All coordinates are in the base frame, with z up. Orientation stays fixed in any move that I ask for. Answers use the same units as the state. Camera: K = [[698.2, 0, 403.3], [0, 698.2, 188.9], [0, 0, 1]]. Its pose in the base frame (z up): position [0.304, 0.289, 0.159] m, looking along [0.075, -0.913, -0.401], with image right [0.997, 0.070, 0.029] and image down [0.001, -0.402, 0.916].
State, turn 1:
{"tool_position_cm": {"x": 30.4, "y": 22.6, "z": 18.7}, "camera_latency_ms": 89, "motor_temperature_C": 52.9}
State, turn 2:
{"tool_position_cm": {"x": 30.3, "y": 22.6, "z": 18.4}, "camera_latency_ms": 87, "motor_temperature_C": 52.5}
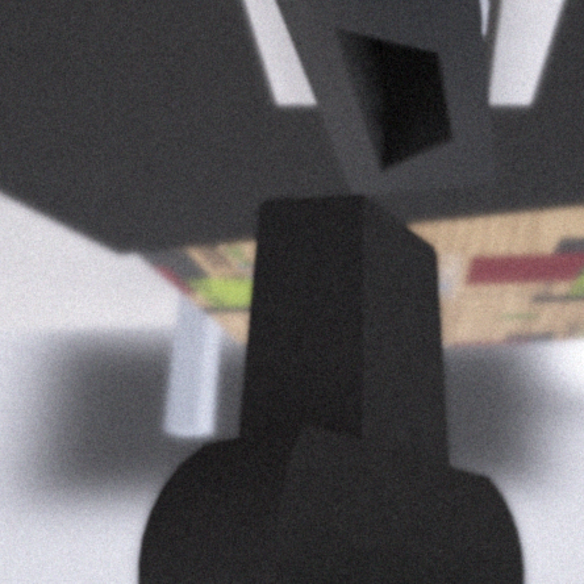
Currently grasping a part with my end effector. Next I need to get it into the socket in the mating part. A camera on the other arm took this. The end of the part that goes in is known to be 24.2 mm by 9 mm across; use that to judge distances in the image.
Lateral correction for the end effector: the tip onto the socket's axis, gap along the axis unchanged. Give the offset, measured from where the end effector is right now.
{"x": 0.4, "y": 0.3, "z": 0.0}
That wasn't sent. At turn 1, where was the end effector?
{"x": 30.4, "y": 22.6, "z": 18.7}
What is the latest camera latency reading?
87 ms
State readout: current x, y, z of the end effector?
{"x": 30.3, "y": 22.6, "z": 18.4}
